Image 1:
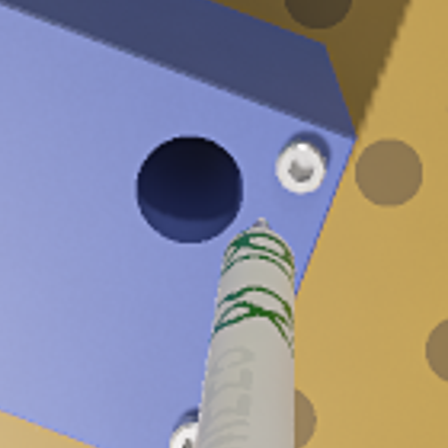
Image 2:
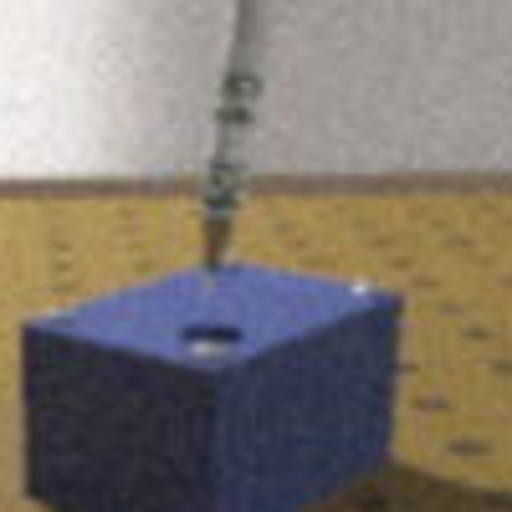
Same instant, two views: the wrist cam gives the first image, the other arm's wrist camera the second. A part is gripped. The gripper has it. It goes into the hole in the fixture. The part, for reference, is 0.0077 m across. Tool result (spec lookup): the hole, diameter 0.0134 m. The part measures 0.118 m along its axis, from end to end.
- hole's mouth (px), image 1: (189, 189)
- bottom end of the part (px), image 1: (262, 220)
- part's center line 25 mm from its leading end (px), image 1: (255, 301)
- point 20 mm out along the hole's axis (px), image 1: (191, 265)
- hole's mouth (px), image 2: (212, 334)
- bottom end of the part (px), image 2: (206, 293)
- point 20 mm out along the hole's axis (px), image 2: (215, 232)
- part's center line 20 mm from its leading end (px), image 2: (224, 185)
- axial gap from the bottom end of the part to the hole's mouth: 10.4 mm
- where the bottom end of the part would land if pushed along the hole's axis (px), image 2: (204, 347)
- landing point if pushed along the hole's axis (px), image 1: (256, 184)
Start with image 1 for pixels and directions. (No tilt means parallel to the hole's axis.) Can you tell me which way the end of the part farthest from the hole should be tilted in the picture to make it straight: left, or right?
Right
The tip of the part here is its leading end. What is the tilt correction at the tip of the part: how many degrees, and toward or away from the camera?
7° toward the camera
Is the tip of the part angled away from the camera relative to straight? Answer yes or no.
yes
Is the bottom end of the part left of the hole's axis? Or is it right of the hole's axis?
right
